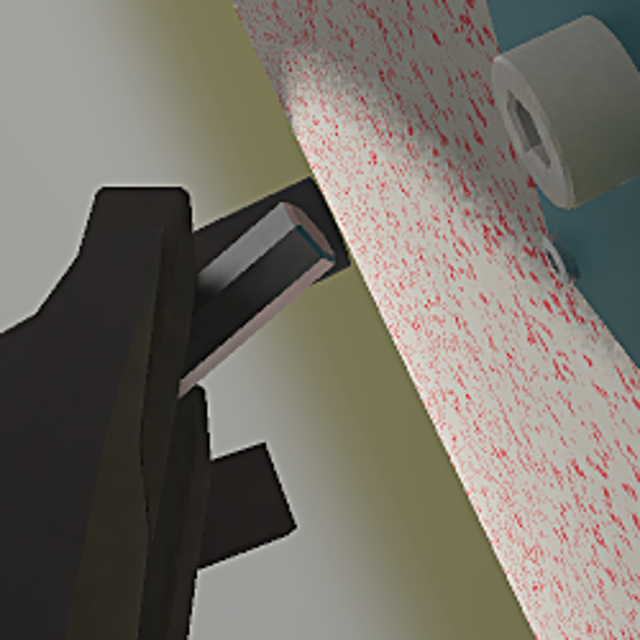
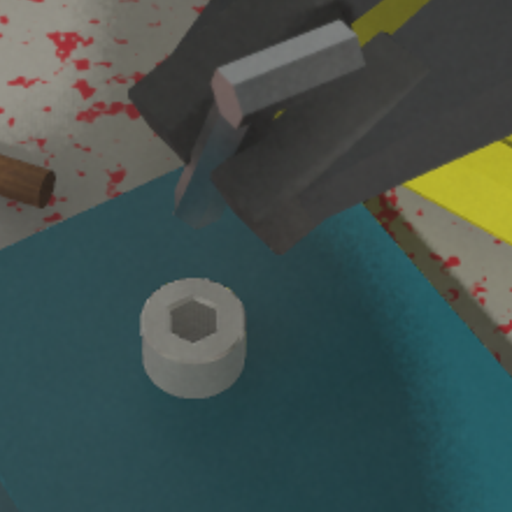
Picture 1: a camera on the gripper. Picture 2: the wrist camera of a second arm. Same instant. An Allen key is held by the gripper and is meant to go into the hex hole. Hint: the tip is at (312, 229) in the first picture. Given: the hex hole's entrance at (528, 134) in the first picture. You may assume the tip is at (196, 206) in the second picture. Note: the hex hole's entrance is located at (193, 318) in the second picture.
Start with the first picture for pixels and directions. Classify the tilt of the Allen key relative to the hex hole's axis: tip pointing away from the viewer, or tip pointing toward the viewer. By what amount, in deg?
Toward, 13.5 degrees

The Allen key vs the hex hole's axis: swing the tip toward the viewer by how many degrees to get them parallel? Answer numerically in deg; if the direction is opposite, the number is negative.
-13.5

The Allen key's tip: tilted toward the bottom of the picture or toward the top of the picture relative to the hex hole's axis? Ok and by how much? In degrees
Up, 15.4 degrees

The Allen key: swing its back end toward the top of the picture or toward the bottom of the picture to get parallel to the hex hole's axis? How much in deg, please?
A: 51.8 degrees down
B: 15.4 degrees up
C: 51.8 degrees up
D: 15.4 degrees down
B

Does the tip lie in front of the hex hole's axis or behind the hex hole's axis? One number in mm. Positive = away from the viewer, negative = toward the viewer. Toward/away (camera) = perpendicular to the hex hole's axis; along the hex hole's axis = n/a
-3

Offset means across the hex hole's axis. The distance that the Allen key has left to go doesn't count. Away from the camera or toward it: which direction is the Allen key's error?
Toward the camera.
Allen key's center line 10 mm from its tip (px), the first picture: (216, 312)
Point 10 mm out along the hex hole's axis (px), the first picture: (421, 184)
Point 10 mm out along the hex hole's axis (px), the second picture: (193, 273)
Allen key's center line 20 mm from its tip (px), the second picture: (228, 139)
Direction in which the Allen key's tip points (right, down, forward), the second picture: [-0.22, 0.25, 0.94]
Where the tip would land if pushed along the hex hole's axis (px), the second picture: (197, 300)
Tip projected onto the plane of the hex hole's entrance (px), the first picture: (532, 126)
